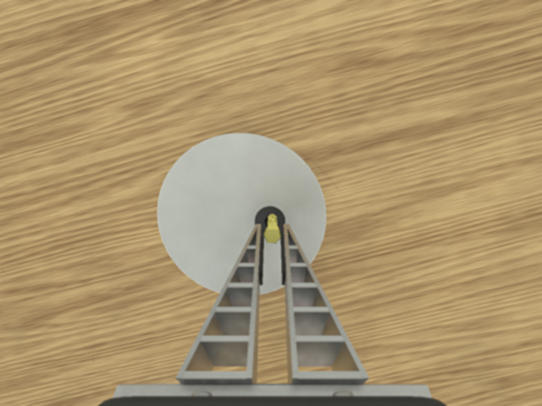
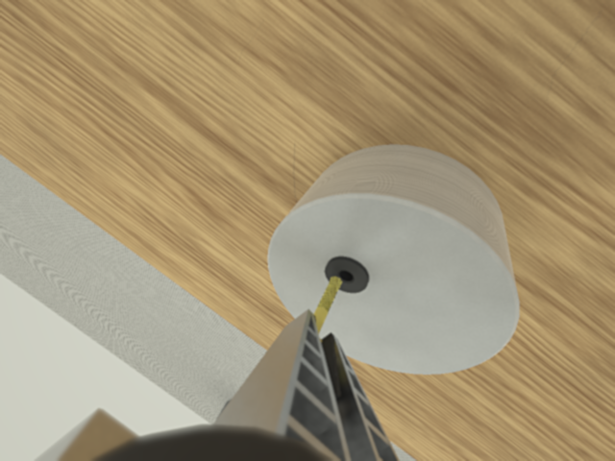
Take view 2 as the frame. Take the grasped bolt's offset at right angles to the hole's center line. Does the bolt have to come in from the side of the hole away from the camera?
Yes
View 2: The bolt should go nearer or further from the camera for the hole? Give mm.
Nearer, 2.0 mm.
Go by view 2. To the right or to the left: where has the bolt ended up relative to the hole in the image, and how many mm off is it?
To the left, 3.0 mm
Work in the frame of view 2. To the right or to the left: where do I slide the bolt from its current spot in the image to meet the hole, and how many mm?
To the right, 3.0 mm
